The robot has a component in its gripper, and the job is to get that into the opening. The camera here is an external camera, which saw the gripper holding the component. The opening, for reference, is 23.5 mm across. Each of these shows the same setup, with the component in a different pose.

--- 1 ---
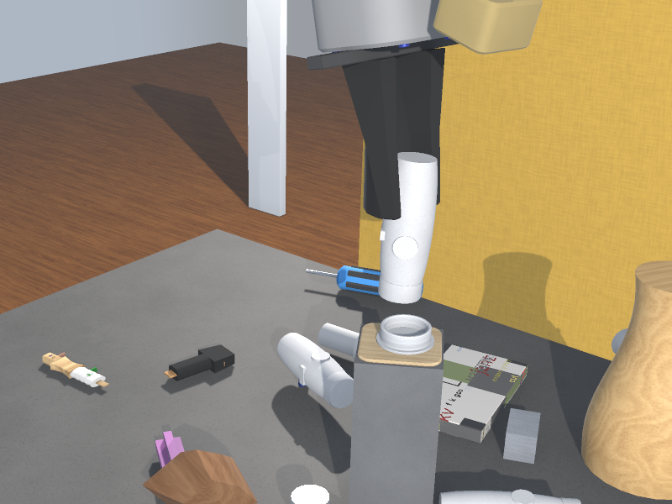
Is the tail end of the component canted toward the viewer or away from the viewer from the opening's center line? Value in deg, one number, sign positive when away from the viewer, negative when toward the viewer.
3

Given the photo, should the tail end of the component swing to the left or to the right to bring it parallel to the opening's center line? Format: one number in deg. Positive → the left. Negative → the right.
3

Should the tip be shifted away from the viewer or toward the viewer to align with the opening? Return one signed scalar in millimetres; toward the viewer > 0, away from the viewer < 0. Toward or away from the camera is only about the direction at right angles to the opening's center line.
-5.3

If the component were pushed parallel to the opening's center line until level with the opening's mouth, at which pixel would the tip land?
[397, 329]

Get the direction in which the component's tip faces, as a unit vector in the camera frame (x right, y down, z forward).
[-0.09, 0.93, 0.35]

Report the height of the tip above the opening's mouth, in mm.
20.1 mm

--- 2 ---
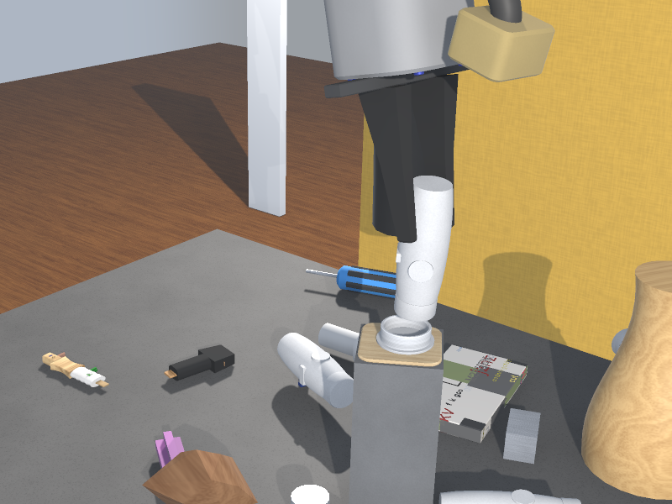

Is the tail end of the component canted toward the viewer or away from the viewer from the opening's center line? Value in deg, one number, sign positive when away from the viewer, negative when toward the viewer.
-4

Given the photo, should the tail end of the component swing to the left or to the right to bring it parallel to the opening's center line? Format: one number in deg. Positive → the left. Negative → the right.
4

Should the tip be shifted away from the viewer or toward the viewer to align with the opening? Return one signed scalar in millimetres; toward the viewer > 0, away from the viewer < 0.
4.0

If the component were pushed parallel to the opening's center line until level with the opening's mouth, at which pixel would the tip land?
[413, 322]

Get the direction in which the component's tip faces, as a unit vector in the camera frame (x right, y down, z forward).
[-0.08, 0.89, 0.45]

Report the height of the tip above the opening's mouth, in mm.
6.7 mm

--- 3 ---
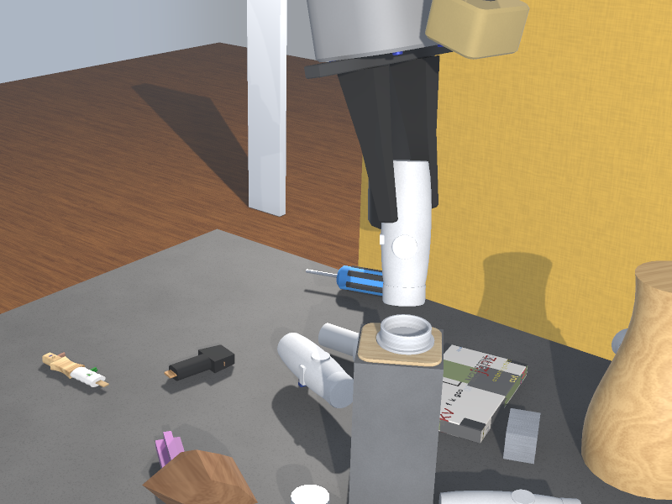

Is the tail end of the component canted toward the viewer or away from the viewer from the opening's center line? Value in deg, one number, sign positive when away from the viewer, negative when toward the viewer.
15

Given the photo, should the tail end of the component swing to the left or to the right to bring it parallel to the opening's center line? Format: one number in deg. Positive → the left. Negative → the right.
-2

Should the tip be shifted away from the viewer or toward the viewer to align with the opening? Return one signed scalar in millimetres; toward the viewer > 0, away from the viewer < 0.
-2.4

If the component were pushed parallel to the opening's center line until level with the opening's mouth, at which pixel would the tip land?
[402, 327]

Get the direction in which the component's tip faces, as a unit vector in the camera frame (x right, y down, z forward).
[-0.02, 0.99, 0.13]

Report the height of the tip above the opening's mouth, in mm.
14.7 mm

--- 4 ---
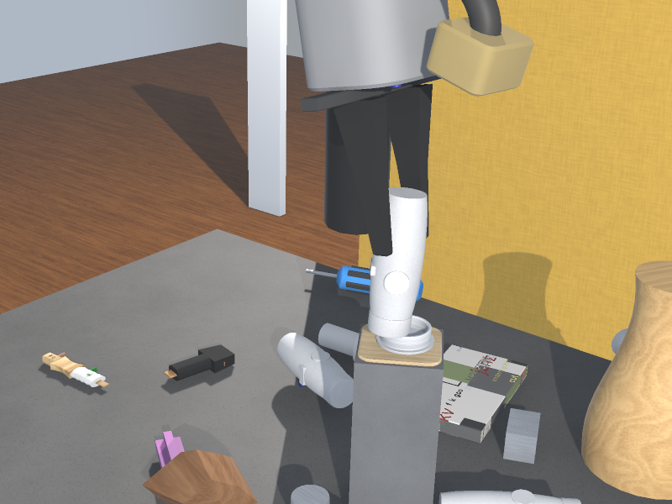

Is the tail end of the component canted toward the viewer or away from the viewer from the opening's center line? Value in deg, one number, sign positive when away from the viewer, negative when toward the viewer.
4

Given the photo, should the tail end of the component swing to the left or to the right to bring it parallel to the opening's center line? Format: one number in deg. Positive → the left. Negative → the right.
4

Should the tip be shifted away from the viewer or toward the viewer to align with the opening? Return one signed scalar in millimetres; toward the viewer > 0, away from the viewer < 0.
-11.8

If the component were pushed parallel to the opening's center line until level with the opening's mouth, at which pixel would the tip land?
[388, 334]

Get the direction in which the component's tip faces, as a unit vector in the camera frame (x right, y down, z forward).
[-0.10, 0.94, 0.32]

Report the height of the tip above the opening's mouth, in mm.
2.9 mm

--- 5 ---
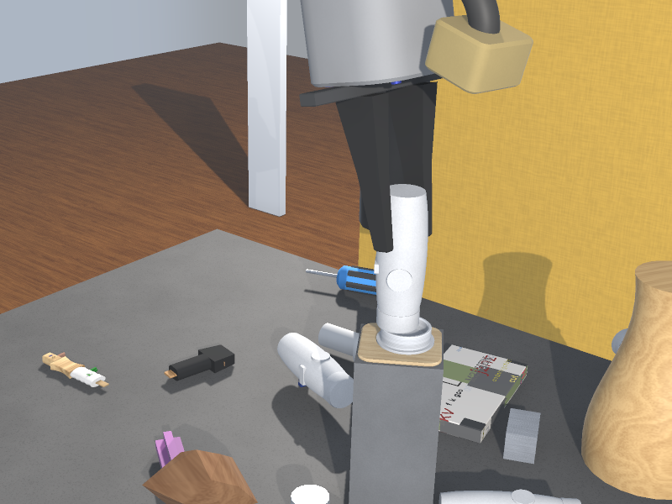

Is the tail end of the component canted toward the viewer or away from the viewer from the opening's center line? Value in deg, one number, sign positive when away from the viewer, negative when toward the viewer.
0

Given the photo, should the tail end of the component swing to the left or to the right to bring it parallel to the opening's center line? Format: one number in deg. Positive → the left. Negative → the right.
0

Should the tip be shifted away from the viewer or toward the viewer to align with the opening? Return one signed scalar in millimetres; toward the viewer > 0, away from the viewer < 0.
-6.4

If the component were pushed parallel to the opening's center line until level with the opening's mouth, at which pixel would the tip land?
[397, 330]

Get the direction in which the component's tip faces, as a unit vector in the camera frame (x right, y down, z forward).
[-0.03, 0.92, 0.39]

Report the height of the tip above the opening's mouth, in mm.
3.7 mm

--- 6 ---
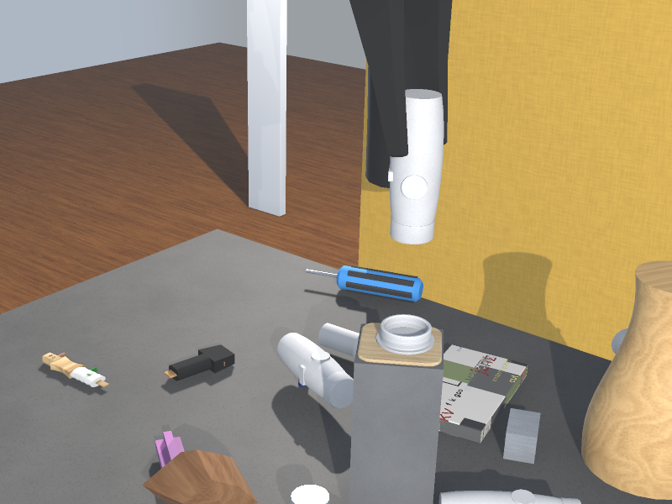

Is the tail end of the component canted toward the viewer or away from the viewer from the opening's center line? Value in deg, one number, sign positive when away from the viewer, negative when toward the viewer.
0

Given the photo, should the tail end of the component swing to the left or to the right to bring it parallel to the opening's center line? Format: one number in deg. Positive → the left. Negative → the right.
0

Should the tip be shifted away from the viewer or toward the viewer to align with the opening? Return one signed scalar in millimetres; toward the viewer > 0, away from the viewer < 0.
0.0

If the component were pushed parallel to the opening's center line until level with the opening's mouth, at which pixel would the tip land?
[406, 325]

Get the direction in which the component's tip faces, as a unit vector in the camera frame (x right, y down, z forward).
[-0.03, 0.92, 0.39]

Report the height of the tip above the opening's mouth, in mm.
51.6 mm

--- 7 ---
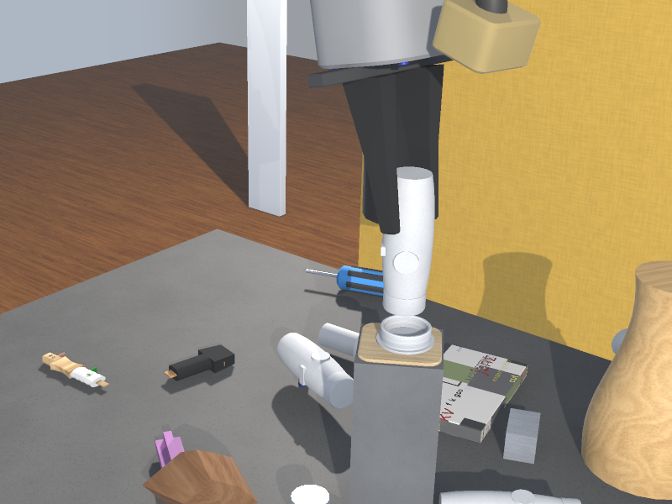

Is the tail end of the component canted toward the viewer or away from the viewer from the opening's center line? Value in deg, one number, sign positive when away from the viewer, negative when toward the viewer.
0

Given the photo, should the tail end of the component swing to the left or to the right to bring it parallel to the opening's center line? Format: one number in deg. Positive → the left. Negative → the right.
0

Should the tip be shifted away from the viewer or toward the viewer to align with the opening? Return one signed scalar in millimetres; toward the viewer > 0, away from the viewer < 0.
-1.9

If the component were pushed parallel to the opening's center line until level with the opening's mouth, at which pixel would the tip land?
[402, 326]

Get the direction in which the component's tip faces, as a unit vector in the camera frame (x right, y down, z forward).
[-0.03, 0.92, 0.39]

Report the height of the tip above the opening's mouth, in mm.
11.7 mm

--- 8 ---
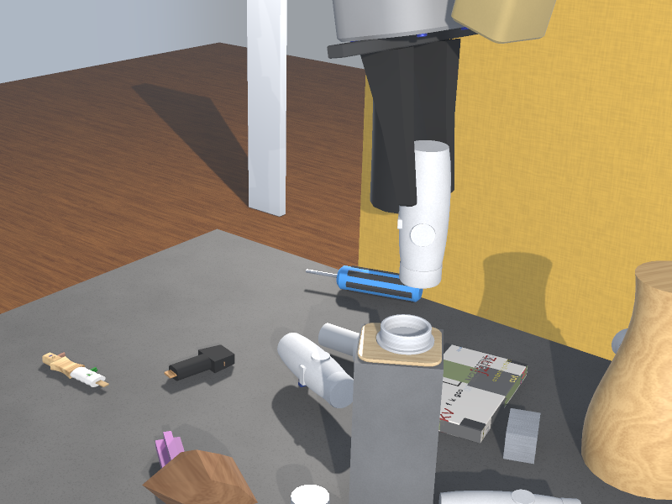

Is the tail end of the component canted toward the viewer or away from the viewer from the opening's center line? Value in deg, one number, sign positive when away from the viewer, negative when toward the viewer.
0

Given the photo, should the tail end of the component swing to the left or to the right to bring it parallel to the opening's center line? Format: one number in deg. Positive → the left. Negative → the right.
0

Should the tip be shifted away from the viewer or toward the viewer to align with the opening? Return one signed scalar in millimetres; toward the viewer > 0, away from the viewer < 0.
10.1

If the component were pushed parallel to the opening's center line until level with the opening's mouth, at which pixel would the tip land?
[417, 317]

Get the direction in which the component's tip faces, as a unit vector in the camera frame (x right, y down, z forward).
[-0.02, 0.92, 0.39]

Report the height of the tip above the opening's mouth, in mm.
22.8 mm
